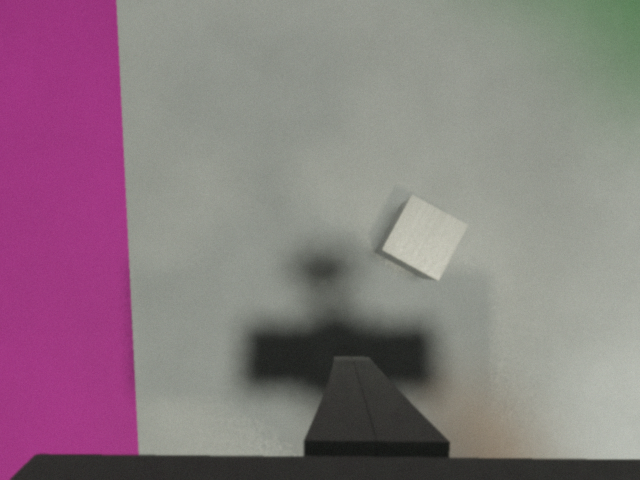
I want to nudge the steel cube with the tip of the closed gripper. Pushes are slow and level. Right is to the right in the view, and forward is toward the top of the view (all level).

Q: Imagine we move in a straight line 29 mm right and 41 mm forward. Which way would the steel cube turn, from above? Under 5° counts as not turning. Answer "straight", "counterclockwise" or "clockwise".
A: counterclockwise

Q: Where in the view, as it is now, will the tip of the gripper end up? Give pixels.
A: [431, 247]

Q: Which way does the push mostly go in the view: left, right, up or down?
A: up

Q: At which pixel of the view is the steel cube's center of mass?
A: [417, 239]

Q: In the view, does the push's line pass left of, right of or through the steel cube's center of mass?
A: Right of it

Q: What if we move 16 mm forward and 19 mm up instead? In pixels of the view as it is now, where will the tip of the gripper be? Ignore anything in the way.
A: [354, 324]

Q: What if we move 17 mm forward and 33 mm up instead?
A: [358, 328]
